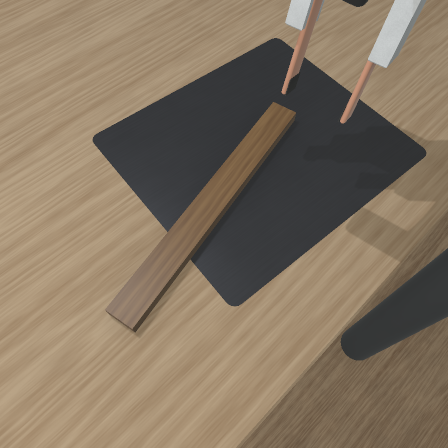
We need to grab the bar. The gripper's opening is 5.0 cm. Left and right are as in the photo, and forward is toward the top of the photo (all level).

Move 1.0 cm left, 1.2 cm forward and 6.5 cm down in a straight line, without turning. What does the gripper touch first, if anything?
The bar
